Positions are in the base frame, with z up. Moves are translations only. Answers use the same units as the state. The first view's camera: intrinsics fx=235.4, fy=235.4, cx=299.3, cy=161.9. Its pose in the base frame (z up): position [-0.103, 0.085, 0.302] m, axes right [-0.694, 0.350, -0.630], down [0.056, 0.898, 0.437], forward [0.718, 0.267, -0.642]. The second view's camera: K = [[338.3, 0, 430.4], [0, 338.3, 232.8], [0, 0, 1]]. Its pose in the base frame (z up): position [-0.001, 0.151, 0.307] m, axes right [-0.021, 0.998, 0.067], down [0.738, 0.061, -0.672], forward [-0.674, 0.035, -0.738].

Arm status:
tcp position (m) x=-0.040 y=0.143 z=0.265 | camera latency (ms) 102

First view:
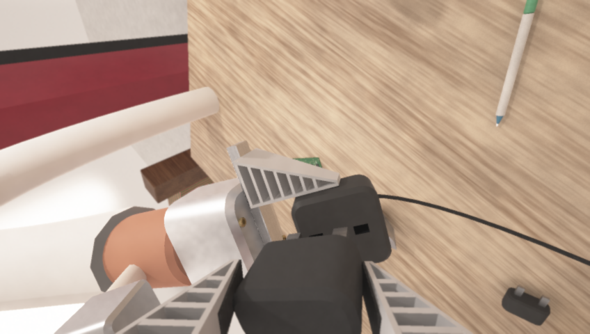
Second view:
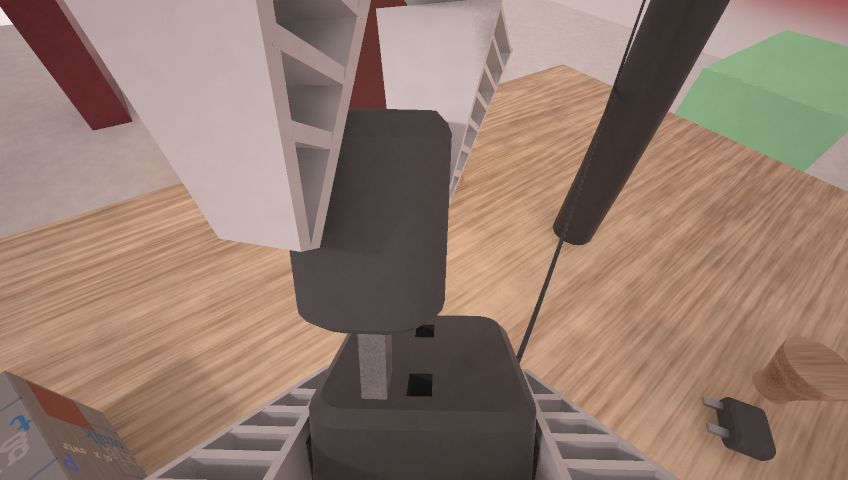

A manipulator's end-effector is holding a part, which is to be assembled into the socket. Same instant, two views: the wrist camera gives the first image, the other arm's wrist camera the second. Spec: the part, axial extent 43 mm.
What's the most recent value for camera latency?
102 ms
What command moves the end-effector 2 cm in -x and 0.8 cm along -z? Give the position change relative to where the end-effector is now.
x=-0.020 y=0.000 z=-0.008
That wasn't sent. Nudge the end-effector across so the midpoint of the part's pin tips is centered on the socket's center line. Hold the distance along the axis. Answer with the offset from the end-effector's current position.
x=-0.007 y=0.007 z=-0.004
